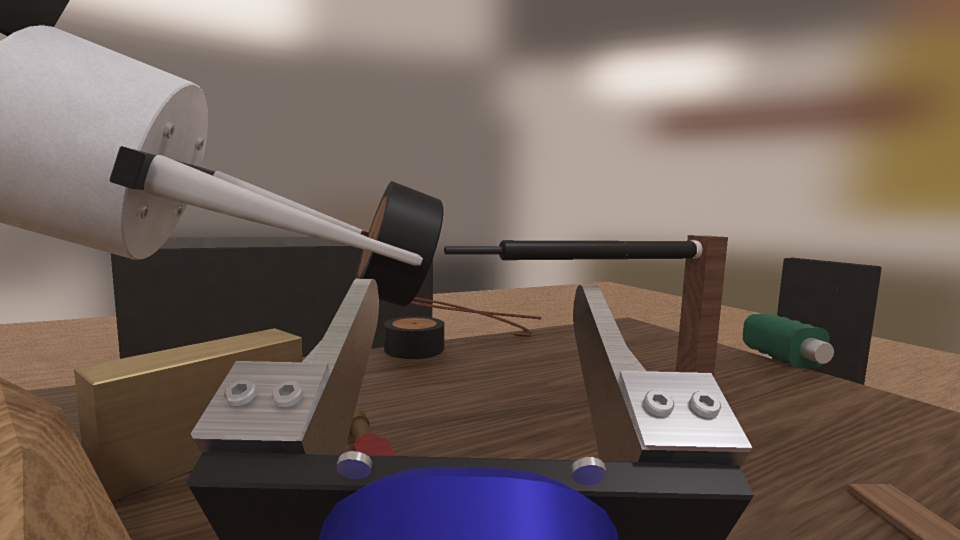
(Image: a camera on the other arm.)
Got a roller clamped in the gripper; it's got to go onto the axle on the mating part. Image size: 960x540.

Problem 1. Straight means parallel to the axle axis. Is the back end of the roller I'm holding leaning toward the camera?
Yes.
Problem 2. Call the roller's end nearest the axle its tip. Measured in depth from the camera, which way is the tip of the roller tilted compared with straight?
Away from the camera
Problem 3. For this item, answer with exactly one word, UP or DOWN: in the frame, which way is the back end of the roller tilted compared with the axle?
UP
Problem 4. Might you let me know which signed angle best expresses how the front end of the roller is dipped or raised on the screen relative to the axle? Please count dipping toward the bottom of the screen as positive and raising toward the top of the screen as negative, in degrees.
+19°
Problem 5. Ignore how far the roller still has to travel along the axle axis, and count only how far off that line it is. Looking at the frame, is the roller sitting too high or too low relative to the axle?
Too low
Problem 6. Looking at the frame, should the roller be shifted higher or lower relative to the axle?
Higher
